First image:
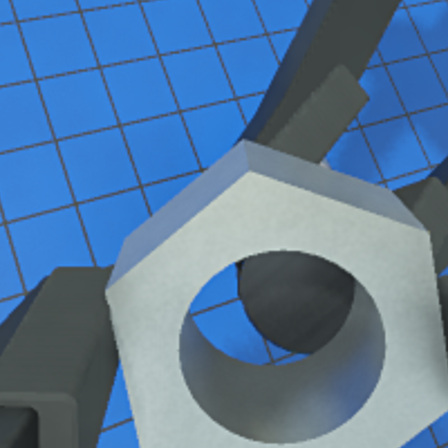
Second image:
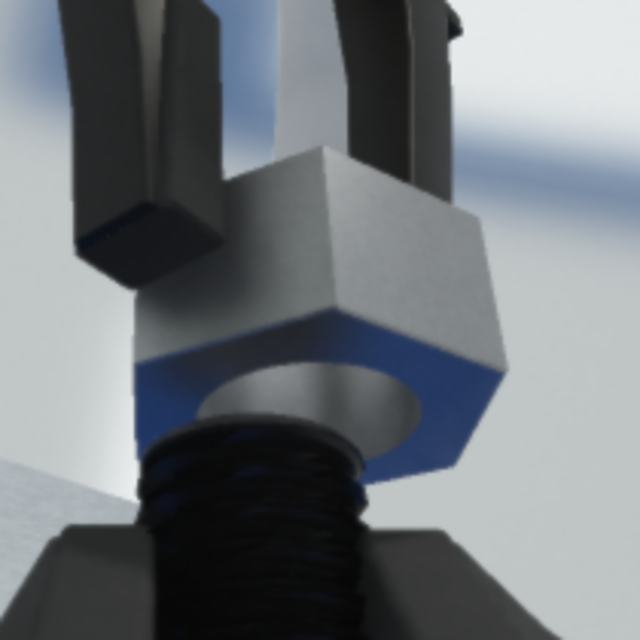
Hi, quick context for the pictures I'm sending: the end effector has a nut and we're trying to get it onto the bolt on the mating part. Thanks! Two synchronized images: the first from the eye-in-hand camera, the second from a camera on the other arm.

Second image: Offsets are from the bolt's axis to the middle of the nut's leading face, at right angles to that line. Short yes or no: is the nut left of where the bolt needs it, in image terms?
No
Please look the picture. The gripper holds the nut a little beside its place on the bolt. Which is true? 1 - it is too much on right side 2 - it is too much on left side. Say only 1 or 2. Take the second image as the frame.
1
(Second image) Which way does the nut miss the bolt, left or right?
right
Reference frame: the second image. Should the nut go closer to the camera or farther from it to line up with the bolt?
Closer
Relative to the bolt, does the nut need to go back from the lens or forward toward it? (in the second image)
Forward toward the lens, 4.5 mm.
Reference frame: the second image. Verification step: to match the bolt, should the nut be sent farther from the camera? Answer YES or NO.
NO
